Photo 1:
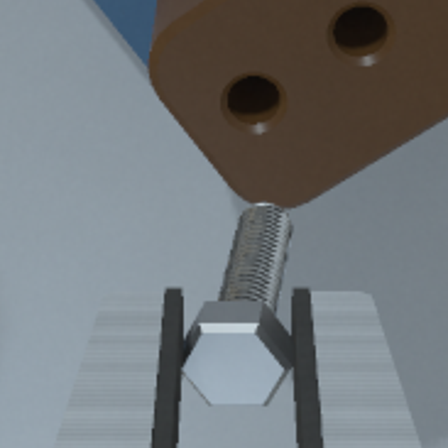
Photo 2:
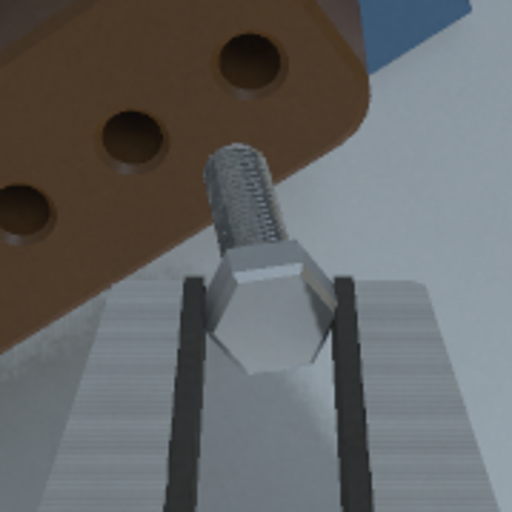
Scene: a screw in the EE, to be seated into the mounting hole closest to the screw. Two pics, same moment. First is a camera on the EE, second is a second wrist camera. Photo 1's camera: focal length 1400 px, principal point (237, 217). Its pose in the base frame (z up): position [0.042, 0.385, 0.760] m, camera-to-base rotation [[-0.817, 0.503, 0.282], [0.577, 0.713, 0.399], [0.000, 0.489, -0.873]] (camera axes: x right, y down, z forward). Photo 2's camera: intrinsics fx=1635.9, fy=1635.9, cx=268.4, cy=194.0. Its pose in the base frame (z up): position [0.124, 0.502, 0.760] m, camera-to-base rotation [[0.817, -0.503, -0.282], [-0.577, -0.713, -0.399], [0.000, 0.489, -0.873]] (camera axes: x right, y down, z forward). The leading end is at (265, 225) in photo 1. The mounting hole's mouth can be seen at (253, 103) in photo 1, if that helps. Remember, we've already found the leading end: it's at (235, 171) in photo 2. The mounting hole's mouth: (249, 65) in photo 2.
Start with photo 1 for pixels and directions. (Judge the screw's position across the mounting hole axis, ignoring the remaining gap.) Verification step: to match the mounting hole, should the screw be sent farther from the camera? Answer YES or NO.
NO
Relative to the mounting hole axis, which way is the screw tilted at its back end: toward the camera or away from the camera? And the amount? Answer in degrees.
Away, 1 degree
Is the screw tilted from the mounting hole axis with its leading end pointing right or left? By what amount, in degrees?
Right, 8 degrees
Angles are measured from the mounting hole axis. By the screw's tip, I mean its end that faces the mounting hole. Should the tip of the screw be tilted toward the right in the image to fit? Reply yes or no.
no
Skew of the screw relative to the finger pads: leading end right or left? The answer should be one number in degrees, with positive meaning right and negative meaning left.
8
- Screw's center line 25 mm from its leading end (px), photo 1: (233, 364)
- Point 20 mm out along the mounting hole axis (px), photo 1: (255, 178)
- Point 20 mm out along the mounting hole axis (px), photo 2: (247, 154)
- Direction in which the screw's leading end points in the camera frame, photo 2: [-0.13, -0.46, 0.88]
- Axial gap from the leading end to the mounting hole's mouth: 27 mm
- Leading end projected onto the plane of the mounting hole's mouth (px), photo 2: (240, 48)
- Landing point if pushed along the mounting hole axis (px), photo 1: (261, 117)
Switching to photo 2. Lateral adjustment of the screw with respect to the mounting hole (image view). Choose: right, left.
Right
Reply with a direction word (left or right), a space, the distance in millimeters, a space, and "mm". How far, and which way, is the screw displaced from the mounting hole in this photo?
left 1 mm
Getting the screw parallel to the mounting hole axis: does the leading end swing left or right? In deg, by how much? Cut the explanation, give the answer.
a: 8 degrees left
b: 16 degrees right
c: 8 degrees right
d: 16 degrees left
c
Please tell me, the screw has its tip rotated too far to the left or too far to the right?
Too far to the left.
